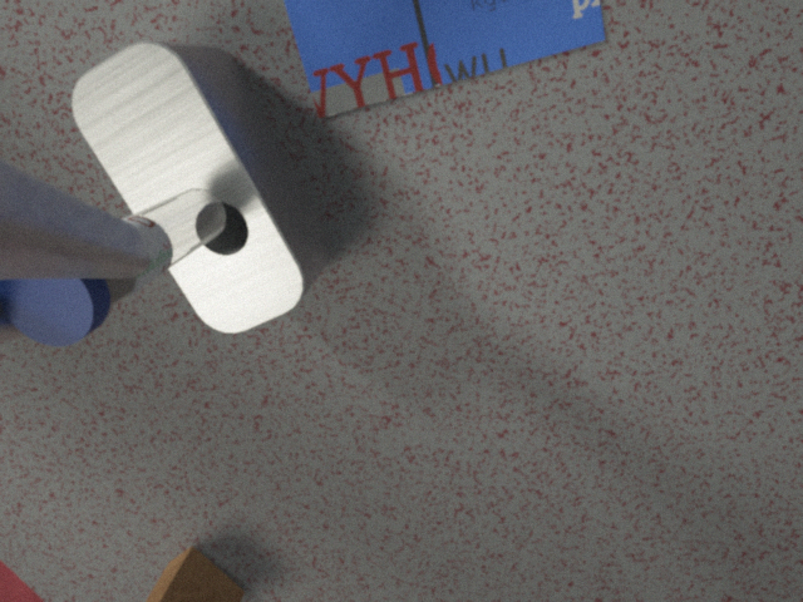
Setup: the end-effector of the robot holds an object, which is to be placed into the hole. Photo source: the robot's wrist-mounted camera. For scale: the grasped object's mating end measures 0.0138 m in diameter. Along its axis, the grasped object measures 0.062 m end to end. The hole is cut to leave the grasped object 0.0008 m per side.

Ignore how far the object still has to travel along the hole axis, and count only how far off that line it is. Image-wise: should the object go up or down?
Down
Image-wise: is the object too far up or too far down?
Too far up
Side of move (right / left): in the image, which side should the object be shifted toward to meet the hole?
Right
